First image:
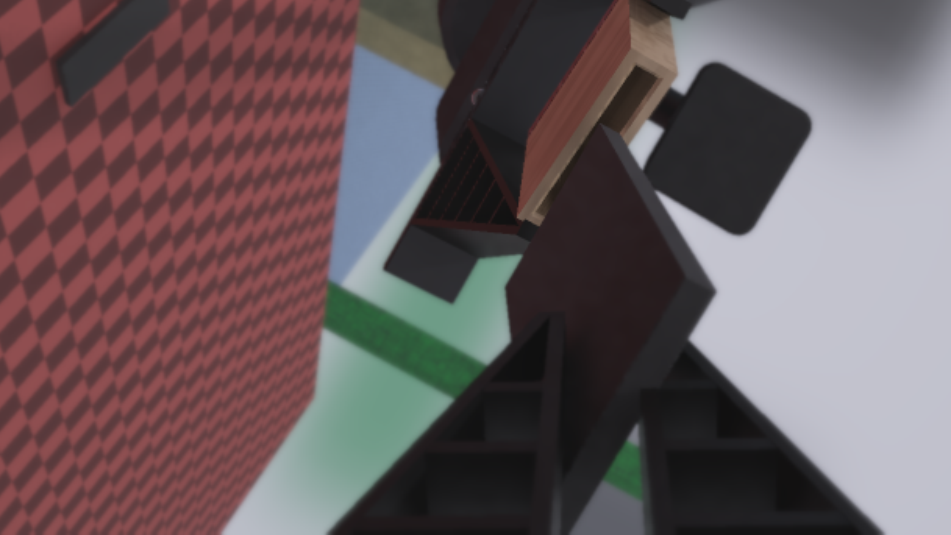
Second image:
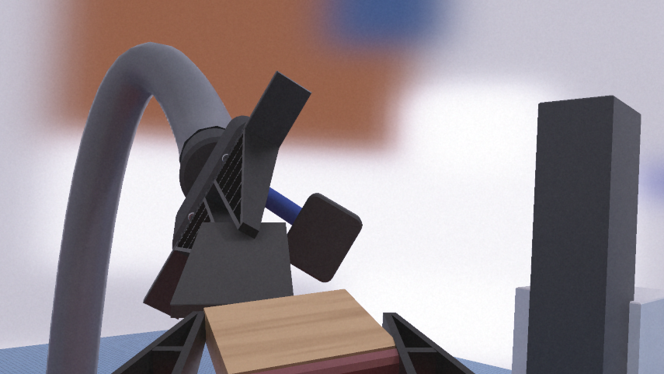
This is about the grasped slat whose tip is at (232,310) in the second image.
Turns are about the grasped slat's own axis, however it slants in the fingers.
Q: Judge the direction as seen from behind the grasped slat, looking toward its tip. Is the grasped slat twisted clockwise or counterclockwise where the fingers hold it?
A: Clockwise
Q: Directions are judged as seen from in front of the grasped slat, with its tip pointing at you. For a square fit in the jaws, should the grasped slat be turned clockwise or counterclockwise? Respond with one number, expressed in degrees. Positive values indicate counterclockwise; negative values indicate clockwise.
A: -30.8
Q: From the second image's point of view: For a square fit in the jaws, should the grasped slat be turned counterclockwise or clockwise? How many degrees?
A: Clockwise, 30.8 deg
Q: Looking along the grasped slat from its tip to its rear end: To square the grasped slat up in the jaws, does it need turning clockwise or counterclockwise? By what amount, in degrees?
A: Clockwise, 30.8 deg
